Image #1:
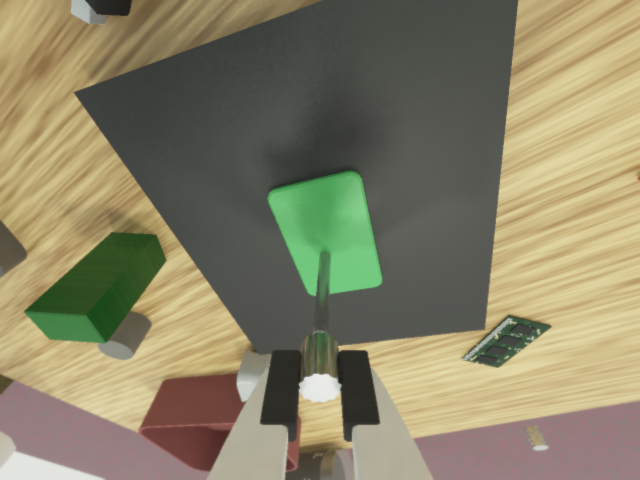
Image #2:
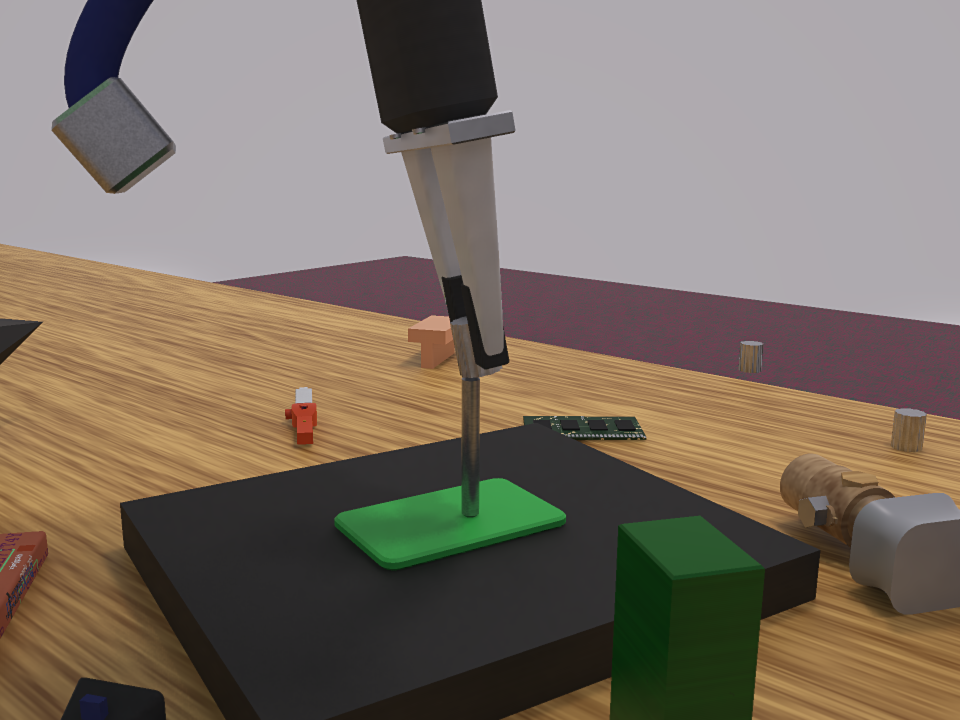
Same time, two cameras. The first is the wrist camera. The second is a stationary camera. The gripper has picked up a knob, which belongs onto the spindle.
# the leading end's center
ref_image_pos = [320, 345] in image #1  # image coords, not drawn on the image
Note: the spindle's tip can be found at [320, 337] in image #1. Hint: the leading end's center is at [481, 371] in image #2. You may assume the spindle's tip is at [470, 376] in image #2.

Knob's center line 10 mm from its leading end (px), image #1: [320, 368]
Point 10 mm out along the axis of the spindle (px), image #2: [471, 346]
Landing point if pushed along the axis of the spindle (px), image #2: [481, 375]
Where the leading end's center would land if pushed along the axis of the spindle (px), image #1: [320, 342]
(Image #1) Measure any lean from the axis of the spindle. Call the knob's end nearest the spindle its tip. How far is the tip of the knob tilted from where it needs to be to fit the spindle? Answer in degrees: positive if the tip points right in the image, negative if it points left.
-3°
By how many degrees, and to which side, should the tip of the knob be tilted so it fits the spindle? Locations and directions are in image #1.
3° to the right
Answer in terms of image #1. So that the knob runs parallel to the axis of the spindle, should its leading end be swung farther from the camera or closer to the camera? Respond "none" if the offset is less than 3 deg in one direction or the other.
Closer
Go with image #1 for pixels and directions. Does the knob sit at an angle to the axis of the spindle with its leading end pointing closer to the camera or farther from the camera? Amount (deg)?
10 deg farther
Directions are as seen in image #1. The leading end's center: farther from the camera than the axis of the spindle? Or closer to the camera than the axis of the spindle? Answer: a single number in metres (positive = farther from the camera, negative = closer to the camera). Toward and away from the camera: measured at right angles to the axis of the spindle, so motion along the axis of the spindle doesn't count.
+0.004
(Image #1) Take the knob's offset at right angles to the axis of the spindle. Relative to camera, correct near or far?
Near
